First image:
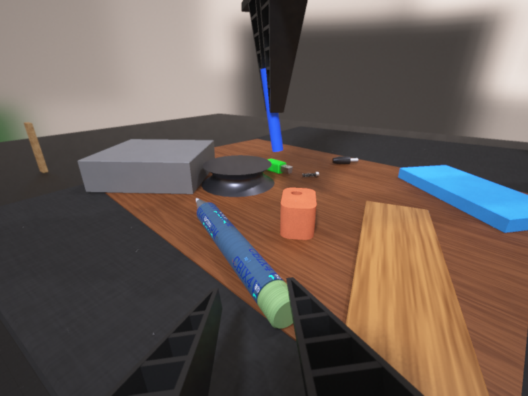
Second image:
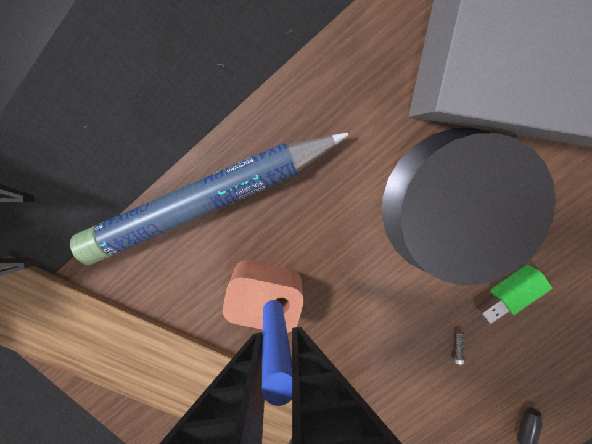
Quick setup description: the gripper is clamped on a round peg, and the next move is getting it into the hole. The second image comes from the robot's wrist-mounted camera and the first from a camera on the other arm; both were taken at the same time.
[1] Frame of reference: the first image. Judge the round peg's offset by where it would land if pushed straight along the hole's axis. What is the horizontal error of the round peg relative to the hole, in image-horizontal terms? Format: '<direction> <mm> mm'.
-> left 14.4 mm
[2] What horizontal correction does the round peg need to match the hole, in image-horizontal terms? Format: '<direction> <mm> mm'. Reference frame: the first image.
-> right 14.4 mm
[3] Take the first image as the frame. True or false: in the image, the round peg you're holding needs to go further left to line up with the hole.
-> False
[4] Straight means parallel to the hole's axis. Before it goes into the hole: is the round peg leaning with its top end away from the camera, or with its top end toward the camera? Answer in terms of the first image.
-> away
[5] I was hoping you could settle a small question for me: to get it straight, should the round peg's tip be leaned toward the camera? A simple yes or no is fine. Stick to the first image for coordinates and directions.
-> No
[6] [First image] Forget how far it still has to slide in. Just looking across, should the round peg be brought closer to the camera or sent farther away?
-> farther away
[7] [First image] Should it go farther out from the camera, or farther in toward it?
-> Farther out from the camera, 5.2 mm.
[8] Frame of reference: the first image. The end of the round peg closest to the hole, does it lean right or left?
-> It leans right.
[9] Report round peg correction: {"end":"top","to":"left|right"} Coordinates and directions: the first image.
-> {"end":"top","to":"right"}
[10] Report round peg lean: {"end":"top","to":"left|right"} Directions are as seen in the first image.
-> {"end":"top","to":"left"}
